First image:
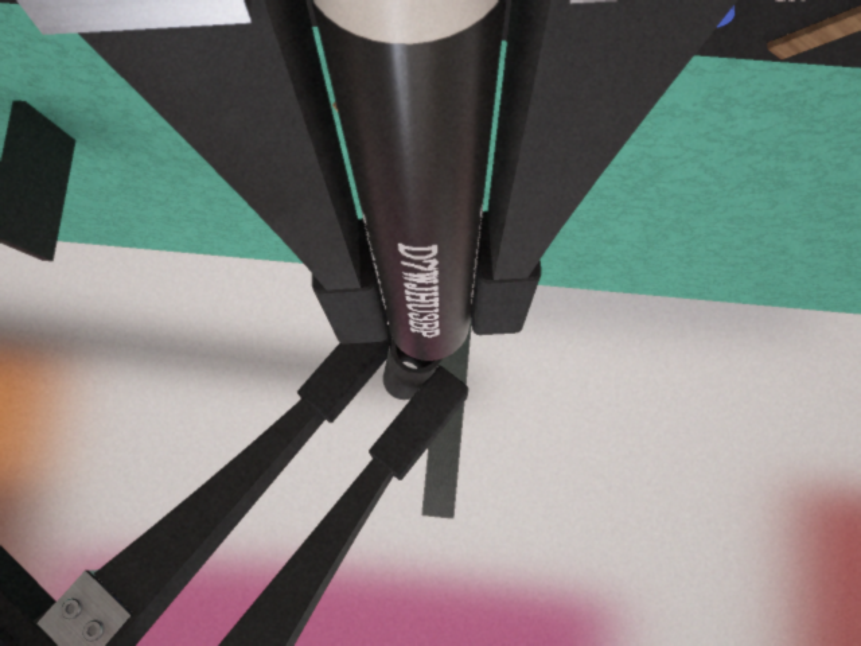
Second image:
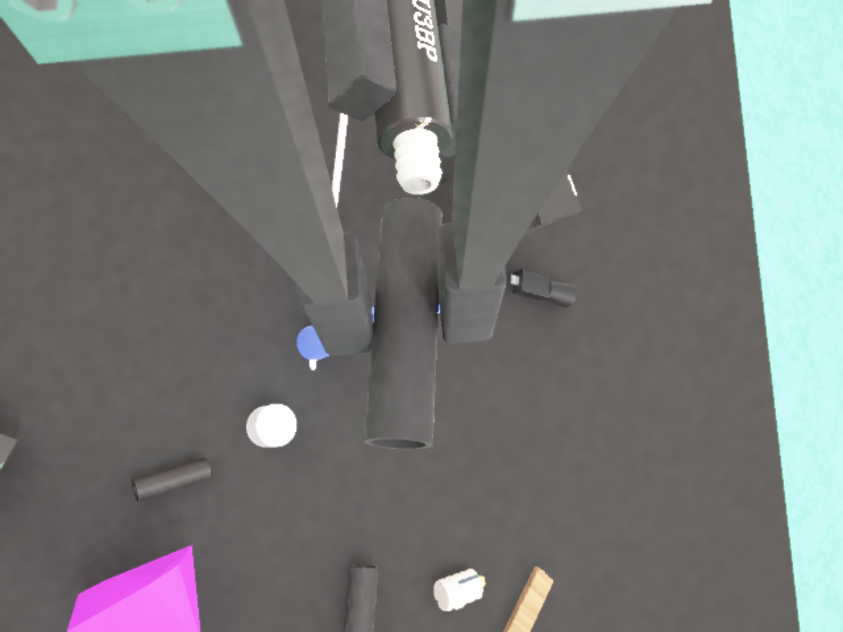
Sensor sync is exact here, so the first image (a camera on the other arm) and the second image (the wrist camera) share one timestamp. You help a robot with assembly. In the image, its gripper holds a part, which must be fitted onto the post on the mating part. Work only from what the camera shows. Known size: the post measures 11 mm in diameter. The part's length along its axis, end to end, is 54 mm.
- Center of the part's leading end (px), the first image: [417, 346]
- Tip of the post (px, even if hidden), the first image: [430, 338]
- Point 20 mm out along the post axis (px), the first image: [431, 359]
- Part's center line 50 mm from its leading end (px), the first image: [404, 376]
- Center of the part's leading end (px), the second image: [412, 212]
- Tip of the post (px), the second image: [420, 185]
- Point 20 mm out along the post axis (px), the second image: [429, 261]
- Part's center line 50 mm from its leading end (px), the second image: [399, 424]
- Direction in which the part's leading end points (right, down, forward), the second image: [0.05, -0.94, 0.34]
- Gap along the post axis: 8.0 mm
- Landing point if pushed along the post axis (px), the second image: [408, 182]
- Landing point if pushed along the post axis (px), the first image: [416, 337]

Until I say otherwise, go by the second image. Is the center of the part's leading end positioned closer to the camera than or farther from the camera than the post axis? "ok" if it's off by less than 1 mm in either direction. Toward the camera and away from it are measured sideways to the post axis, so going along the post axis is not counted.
Closer

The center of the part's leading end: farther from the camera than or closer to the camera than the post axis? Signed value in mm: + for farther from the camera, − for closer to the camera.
-2.1

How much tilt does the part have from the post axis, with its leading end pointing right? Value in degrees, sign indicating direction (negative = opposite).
8

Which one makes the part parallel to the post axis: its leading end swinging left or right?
Left
